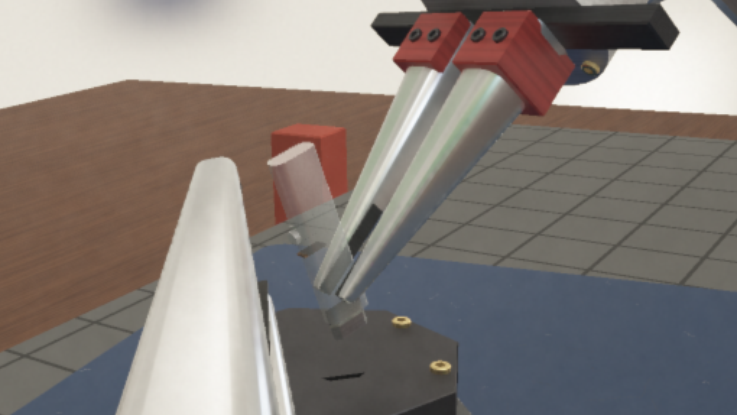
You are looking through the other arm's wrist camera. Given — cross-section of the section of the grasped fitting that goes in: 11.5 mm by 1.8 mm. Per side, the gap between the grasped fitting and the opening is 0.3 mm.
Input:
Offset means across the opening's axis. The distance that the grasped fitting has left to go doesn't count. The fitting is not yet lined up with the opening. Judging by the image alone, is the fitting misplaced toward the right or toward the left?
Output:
Toward the right

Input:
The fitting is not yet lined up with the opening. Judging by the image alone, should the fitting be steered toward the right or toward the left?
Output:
Toward the left

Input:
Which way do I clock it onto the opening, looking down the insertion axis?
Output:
Clockwise

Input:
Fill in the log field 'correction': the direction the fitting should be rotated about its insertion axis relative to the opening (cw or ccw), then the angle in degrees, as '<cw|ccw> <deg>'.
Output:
cw 21

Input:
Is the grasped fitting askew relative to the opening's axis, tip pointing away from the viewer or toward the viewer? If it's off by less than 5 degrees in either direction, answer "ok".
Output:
away

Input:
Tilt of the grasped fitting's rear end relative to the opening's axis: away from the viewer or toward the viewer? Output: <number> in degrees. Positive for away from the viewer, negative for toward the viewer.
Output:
-7

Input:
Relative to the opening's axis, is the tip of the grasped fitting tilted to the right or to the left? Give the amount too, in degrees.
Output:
right, 16 degrees

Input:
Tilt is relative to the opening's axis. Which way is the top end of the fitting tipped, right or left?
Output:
It's tipped left.

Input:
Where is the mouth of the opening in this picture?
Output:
(344, 377)

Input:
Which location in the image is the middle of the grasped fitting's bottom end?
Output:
(353, 331)

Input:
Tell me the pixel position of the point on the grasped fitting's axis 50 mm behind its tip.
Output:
(295, 168)

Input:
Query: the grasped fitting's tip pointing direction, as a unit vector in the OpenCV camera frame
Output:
[0.34, 0.84, 0.42]

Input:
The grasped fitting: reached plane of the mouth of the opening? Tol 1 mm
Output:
no

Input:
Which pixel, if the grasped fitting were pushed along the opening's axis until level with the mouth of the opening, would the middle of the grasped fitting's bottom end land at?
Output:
(354, 375)

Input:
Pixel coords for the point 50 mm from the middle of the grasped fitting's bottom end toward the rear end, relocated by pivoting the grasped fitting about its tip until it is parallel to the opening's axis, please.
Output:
(349, 152)
